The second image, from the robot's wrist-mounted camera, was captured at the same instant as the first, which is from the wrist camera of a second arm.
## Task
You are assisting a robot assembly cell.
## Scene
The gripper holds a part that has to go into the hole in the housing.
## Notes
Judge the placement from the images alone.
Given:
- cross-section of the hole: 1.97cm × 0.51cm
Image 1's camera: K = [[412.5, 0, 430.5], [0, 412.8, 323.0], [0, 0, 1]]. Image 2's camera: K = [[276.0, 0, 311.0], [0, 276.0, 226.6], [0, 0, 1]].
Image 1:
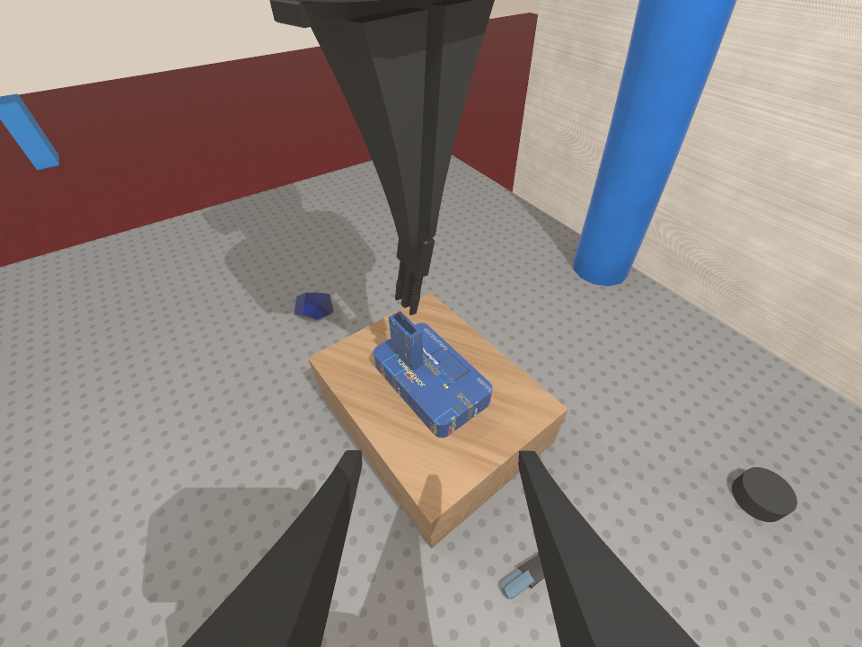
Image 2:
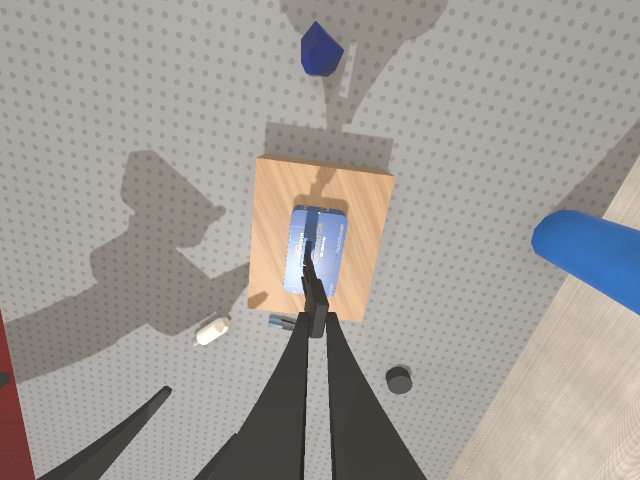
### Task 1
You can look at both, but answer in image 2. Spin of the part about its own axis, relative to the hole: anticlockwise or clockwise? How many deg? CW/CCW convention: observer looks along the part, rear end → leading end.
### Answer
Clockwise, 1°
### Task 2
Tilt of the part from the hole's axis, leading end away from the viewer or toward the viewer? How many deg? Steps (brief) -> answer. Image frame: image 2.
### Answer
Leading end at [305, 267]
50 mm back along its center line: [318, 320]
If it were straight, that would be at [301, 315]
The difference has a component of 4.7 px away from the viewer
At about 1.64 px/mm, that's 4.7 / 1.64 = 2.9 mm
Its rear end leans asin(2.9 / 50) = 3° that way, so its leading end points toward the viewer
So: Toward, 3°
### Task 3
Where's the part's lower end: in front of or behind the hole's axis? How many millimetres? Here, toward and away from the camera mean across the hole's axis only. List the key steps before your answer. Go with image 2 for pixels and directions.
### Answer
Image 2: leading end at [305, 267], hole at [307, 253]
Image 1: leading end at [405, 306], hole at [404, 323]
Let g be the gap along the axis, d the offset away from image 2's camera, and s the offset to the right in image 2
s ≈ -0.4 mm
In image 2 it looks 10.0 mm out along the axis: 0.42 g + 0.91 d = 10.0
In image 1 it looks 10.8 mm out along the axis: 0.69 g - 0.59 d + 0.41 s = 10.8
Solving: g = 18.1 mm, d = 2.6 mm
So: Behind, 2.6 mm
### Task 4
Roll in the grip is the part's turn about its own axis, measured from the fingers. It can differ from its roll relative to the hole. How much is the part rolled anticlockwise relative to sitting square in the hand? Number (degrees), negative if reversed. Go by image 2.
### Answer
-9
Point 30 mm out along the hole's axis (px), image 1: [402, 288]
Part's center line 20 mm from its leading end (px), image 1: [409, 279]
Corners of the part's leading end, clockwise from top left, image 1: [394, 298], [400, 296], [416, 313], [410, 315]
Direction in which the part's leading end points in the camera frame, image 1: [-0.16, 0.73, 0.66]
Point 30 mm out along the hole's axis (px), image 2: [306, 273]
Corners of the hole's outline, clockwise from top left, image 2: [305, 240], [312, 241], [309, 265], [302, 264]
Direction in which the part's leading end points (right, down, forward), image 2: [-0.15, -0.40, 0.91]
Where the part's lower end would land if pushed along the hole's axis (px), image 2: [306, 256]
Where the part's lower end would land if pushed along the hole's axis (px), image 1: [407, 326]
